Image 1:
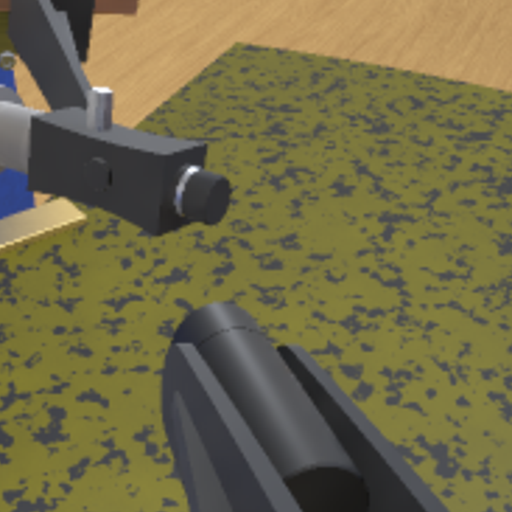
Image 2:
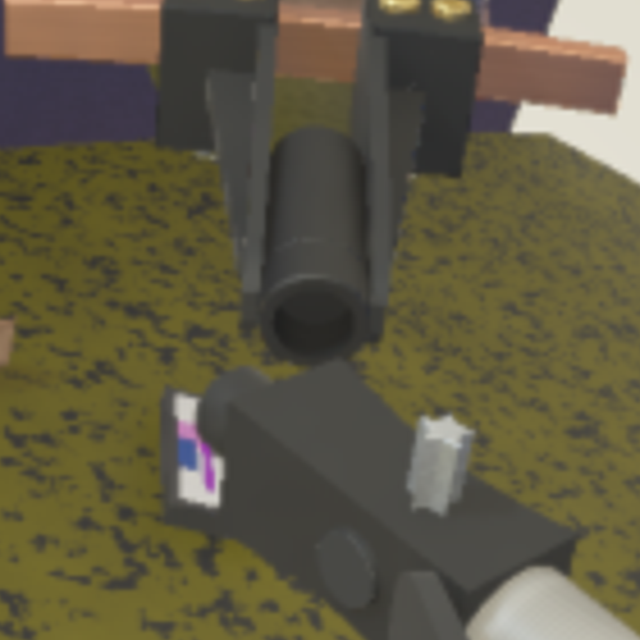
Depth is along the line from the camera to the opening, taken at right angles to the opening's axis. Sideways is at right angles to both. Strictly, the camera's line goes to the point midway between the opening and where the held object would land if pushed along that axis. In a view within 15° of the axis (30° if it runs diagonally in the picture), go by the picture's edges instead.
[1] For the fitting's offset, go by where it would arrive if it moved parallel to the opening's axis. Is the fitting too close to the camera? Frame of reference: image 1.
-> Yes.
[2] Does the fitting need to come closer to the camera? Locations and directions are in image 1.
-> No.
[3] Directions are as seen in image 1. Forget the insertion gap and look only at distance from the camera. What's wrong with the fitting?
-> Too close to the camera.
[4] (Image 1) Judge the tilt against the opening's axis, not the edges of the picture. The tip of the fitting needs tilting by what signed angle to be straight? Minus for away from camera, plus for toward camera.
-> +31°
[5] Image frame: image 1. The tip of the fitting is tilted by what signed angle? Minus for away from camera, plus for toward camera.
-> -31°
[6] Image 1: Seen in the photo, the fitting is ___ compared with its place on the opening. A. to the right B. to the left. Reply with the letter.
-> A
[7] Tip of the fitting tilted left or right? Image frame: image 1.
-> Right
